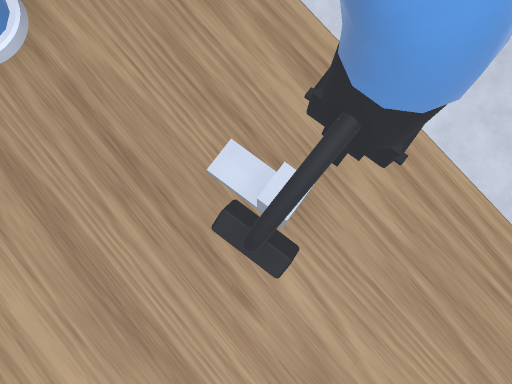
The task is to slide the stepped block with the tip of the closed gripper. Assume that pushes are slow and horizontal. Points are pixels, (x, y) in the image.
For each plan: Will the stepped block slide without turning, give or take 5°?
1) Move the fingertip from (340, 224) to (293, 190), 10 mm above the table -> No.
